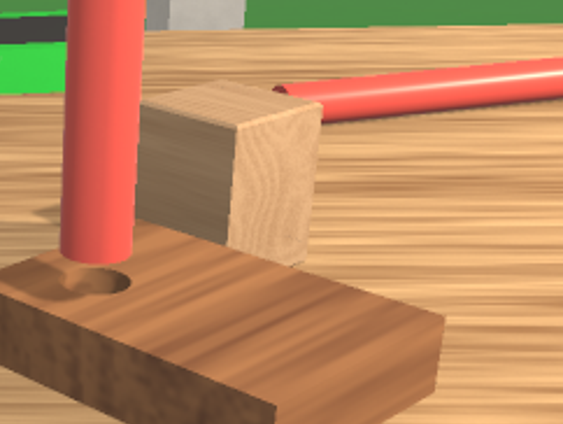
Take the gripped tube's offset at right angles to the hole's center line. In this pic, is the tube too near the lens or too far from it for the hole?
Too near
